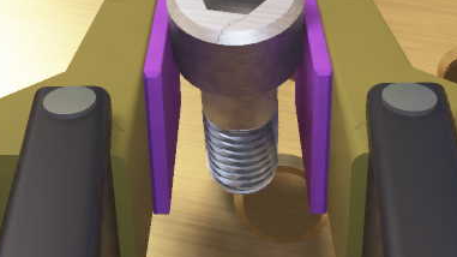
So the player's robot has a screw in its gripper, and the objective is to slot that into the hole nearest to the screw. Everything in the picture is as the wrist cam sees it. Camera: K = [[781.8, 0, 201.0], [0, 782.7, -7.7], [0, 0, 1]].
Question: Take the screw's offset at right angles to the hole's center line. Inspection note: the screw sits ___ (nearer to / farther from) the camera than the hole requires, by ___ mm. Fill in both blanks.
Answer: Farther from, 3 mm
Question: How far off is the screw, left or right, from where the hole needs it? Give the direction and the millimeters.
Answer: 6 mm left
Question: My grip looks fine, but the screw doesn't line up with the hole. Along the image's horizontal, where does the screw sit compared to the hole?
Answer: To the left of it.
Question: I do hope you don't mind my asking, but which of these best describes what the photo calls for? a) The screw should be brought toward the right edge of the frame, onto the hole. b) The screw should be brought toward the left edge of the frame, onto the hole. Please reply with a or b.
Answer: a
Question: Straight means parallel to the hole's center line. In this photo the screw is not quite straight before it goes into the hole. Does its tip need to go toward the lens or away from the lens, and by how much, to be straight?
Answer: Away from the lens, 3°
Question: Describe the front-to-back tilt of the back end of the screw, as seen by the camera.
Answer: Leaning away from the camera
